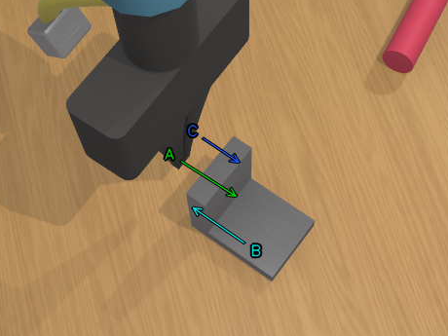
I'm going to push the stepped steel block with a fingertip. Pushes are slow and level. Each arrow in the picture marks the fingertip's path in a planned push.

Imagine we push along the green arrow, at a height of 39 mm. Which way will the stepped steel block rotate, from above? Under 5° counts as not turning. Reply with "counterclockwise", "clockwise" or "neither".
neither

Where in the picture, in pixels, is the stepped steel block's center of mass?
(236, 204)
